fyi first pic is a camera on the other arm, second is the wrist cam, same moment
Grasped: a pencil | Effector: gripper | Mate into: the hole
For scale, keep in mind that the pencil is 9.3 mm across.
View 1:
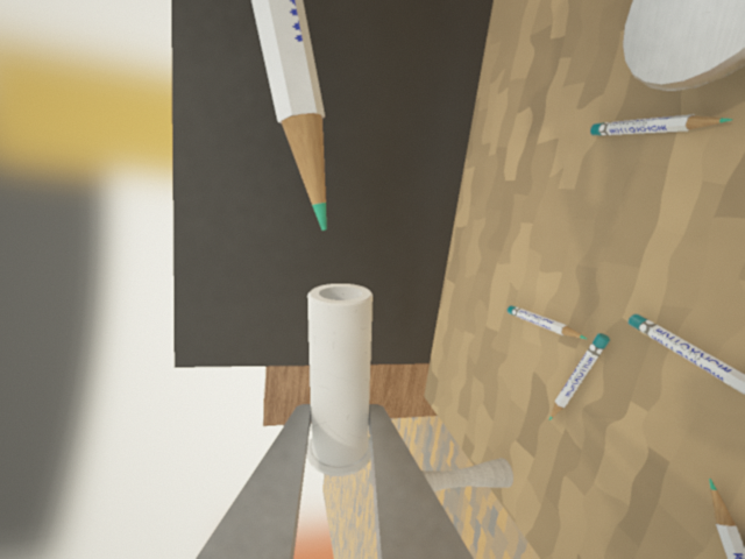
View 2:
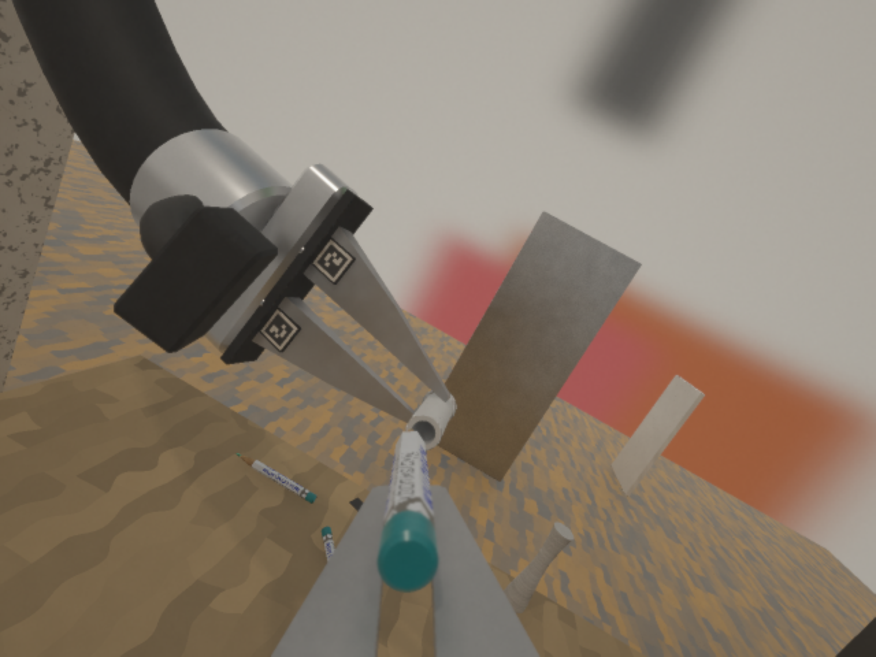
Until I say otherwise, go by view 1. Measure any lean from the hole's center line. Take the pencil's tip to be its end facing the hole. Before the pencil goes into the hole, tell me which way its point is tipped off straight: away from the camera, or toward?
Toward
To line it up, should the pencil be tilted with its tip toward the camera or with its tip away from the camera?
Tilt it 6° with its tip away from the camera.
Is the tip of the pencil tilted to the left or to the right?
The tip is tilted to the right.
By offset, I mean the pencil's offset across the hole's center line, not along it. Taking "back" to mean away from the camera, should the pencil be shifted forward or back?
back
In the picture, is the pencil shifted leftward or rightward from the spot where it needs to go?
It's shifted leftward.
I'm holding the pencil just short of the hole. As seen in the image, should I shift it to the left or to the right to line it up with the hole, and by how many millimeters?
To the right, 3.5 mm
